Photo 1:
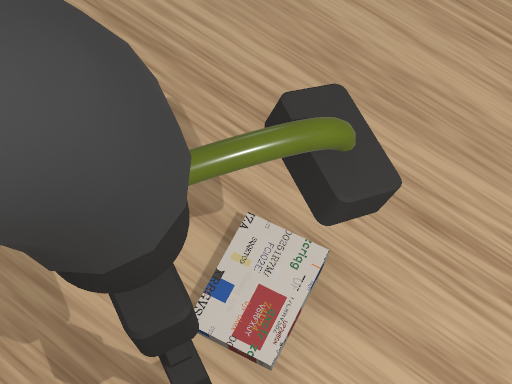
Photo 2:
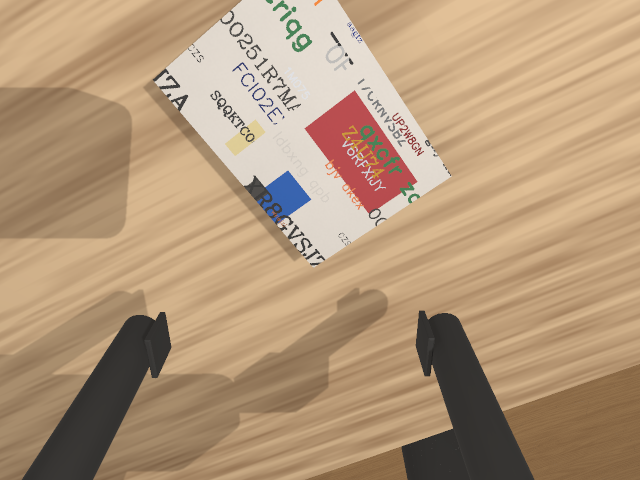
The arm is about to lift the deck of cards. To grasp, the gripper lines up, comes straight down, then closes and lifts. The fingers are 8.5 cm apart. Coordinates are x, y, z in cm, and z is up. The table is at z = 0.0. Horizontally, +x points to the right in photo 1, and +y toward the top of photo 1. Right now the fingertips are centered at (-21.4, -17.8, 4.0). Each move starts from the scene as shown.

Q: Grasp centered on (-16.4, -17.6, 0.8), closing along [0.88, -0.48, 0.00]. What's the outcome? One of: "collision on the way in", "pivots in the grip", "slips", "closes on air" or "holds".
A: holds

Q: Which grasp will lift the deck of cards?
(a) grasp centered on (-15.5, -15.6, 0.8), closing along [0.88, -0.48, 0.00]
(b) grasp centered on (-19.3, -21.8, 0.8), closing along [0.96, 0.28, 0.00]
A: (a)

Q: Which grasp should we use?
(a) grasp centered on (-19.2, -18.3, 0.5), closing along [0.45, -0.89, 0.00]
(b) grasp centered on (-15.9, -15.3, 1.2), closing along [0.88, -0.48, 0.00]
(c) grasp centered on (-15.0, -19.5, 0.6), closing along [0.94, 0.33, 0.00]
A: (b)

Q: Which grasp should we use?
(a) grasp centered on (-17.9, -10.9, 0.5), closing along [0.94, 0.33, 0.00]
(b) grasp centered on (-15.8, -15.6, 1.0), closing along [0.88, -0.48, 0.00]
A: (b)

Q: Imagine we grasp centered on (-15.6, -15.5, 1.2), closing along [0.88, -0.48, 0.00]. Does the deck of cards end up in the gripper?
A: Yes

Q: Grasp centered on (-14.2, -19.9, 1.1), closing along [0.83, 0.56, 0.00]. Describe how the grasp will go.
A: It slips out as the fingers close.
